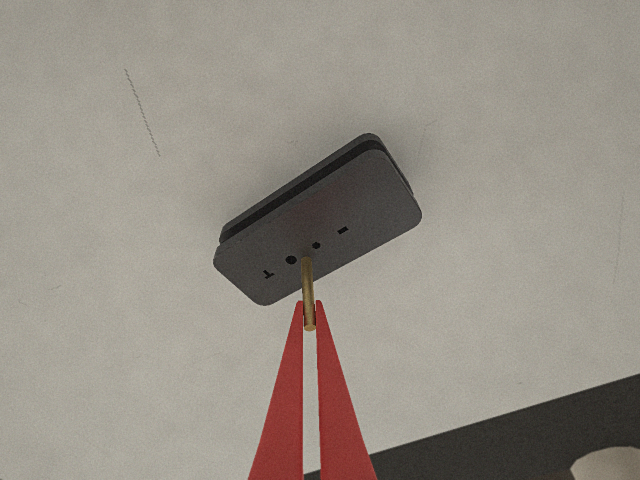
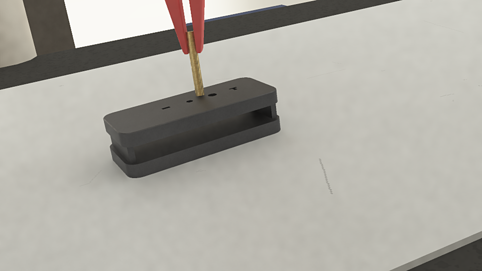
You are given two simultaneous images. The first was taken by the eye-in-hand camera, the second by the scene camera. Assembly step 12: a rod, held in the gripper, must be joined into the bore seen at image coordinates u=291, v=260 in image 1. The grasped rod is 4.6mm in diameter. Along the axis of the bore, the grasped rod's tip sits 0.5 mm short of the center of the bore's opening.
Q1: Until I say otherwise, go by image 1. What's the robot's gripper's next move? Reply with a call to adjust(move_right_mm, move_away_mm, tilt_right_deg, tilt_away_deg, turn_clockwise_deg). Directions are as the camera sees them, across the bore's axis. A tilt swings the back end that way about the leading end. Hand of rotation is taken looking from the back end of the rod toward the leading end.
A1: adjust(-6.3, 0.4, -2, -9, 0)
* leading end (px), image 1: (306,260)
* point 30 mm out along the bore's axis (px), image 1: (289,312)
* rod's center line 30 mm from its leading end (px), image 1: (309,321)
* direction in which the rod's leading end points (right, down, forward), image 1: [-0.05, -0.71, 0.71]
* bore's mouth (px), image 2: (212,94)
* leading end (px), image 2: (200,95)
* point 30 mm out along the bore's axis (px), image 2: (203,38)
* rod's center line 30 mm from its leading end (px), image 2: (190,37)
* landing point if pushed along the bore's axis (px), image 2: (200,96)
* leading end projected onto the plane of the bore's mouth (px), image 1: (306,259)

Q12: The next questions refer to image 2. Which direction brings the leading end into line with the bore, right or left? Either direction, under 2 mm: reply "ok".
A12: right

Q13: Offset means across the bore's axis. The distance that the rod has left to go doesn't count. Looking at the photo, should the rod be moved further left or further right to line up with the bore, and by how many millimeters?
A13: Further right, 6 mm

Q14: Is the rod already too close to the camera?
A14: No

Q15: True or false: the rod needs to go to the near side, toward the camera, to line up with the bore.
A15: True
